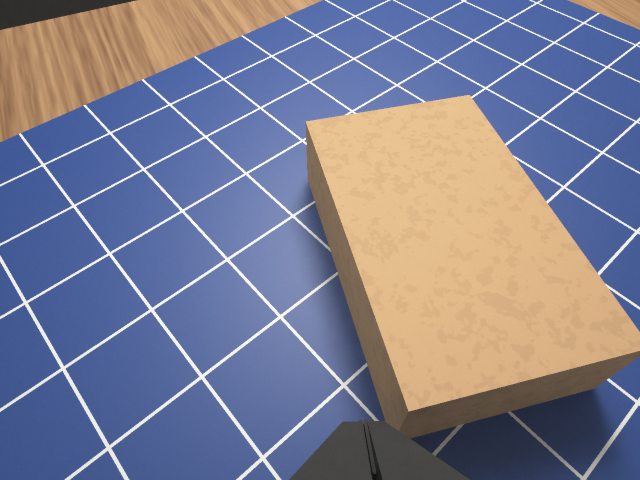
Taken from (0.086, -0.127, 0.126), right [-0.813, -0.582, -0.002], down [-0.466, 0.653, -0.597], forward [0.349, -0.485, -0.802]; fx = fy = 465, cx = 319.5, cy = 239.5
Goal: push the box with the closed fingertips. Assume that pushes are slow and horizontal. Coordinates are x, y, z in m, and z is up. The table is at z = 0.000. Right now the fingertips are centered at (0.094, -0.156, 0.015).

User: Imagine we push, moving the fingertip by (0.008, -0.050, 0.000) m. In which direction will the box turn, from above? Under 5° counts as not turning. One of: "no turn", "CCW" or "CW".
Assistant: CCW
